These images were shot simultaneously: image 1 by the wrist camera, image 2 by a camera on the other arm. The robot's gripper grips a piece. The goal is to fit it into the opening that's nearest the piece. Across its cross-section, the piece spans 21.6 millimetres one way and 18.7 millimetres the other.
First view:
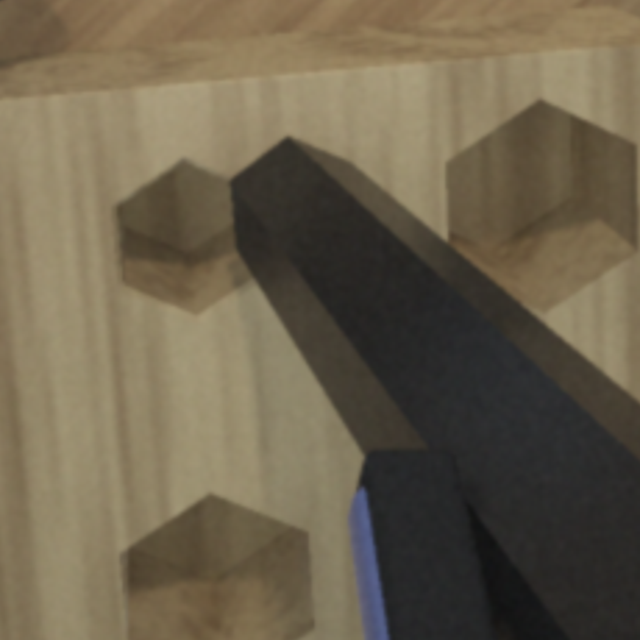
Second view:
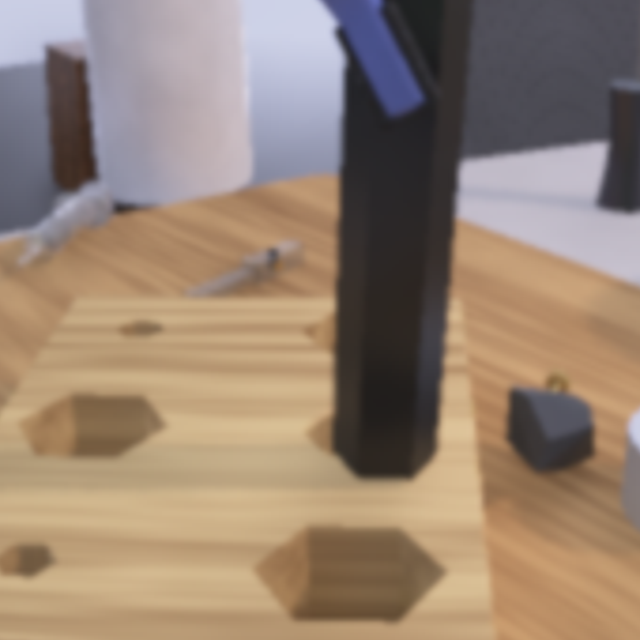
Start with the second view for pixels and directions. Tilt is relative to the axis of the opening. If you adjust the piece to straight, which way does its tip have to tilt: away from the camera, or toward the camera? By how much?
Toward the camera, 7 degrees

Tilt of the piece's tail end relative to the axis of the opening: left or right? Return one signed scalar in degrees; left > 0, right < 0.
-2

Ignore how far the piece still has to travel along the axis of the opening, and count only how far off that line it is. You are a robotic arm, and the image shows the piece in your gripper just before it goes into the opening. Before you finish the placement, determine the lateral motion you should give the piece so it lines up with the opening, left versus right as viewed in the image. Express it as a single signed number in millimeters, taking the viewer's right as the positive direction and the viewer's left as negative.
-5.0 mm

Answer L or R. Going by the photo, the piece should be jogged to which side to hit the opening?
L

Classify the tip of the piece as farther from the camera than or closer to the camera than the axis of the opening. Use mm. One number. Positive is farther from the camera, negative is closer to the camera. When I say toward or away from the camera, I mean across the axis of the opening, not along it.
-15.8

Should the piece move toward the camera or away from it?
away
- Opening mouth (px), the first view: (191, 241)
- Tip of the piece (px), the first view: (293, 205)
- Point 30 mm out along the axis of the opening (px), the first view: (206, 339)
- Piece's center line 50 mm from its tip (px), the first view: (429, 361)
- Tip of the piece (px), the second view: (384, 452)
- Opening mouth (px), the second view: (360, 429)
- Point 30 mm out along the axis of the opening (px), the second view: (360, 300)
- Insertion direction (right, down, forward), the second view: [-0.03, 0.92, 0.40]
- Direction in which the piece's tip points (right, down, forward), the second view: [-0.07, 0.86, 0.50]
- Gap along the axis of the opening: 2.8 mm
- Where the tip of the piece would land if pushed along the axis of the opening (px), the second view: (384, 465)
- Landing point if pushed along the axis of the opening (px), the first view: (290, 198)
